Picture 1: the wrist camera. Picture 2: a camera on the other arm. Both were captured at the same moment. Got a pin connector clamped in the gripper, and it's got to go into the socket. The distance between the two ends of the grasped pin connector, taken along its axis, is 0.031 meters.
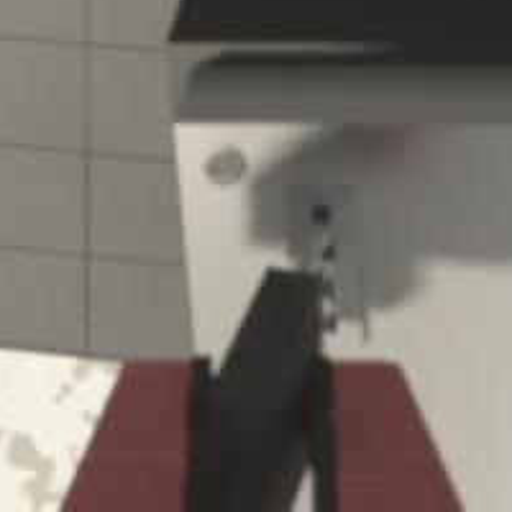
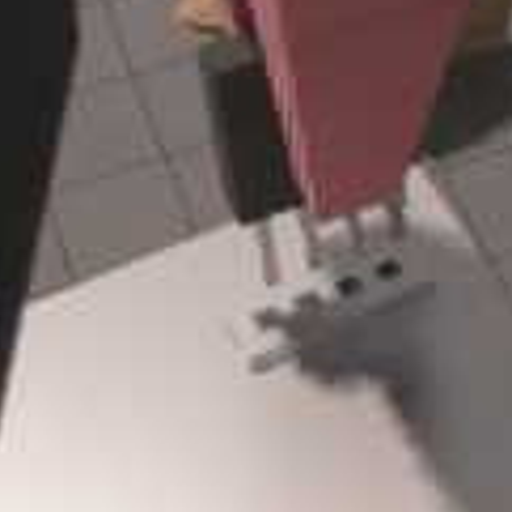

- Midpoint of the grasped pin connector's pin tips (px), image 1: (320, 289)
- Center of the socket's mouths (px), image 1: (323, 270)
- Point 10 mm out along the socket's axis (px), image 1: (316, 326)
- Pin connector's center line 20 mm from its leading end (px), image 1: (270, 409)
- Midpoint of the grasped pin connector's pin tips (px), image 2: (336, 258)
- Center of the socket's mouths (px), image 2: (328, 292)
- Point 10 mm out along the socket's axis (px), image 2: (323, 232)
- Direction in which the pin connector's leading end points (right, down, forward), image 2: [0.12, 0.90, 0.43]
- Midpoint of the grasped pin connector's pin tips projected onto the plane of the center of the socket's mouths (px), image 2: (338, 288)
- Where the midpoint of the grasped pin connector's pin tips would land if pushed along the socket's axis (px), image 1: (324, 262)
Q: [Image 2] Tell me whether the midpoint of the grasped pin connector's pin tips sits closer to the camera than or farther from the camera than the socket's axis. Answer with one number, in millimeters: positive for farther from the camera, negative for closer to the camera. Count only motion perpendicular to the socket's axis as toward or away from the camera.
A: 0.3
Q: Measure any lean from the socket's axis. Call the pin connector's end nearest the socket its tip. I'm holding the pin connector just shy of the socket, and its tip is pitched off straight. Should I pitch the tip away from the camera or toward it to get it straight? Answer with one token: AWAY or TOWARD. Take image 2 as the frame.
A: AWAY
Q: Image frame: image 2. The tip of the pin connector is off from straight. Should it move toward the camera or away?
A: away
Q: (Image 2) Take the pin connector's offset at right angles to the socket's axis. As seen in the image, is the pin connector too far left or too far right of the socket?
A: Too far right
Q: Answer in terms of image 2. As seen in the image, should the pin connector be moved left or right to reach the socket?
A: Left
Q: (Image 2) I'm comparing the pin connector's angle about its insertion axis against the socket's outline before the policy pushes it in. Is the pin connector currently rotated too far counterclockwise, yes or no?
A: No.
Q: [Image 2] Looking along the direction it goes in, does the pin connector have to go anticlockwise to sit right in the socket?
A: Yes
